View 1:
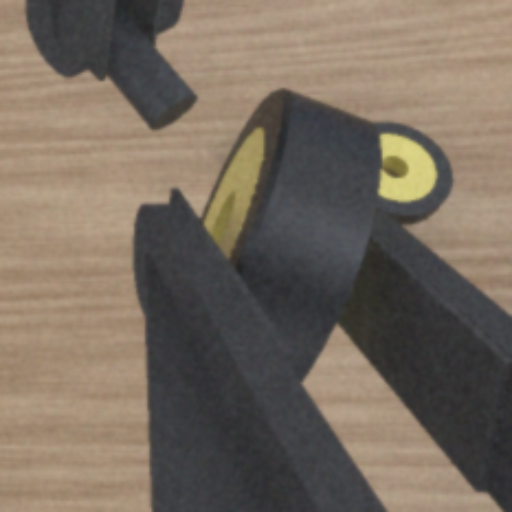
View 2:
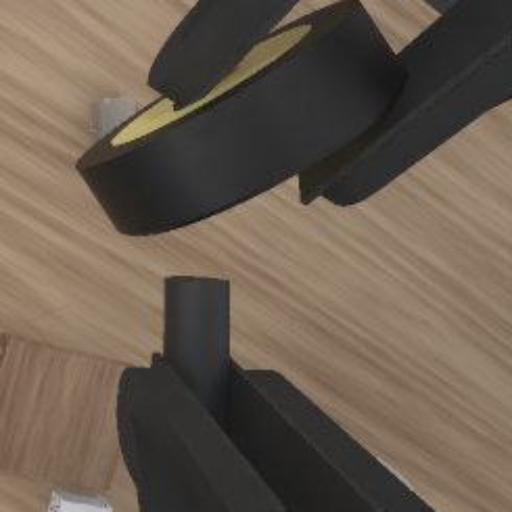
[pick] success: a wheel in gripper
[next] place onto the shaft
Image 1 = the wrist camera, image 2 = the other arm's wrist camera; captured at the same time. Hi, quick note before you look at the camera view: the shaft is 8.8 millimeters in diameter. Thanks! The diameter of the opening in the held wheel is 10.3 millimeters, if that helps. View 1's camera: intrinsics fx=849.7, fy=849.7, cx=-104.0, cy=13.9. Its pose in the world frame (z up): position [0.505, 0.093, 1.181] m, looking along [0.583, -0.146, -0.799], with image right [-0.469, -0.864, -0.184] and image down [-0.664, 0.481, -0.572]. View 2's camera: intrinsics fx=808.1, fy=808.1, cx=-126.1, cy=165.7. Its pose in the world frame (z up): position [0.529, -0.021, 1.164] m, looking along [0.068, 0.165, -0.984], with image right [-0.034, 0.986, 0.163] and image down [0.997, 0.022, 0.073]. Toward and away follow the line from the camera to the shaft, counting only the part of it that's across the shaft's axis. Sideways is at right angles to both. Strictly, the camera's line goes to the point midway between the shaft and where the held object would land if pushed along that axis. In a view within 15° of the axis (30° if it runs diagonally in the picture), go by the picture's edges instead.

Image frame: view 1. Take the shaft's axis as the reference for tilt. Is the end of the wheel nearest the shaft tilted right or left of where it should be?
left
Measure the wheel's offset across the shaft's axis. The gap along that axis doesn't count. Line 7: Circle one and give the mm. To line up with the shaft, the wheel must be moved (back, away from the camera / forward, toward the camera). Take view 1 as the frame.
Back, away from the camera, 5 mm
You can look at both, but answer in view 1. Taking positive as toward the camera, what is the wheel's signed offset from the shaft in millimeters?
+5 mm
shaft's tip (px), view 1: (174, 113)
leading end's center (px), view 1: (220, 225)
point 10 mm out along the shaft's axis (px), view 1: (217, 165)
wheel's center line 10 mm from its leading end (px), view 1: (292, 256)
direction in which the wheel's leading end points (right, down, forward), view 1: [-0.89, -0.37, 0.26]
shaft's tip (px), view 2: (196, 279)
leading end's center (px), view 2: (252, 156)
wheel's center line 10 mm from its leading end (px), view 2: (212, 97)
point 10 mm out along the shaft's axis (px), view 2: (197, 209)
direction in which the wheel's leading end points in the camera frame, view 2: [0.55, 0.84, -0.01]
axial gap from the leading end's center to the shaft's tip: 18 mm
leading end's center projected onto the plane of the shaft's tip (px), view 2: (251, 281)
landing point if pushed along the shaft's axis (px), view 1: (141, 127)
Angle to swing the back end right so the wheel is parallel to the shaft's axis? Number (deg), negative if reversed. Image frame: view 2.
31
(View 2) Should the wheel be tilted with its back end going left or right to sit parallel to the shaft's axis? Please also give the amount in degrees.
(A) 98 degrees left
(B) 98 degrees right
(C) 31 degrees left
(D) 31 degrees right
D
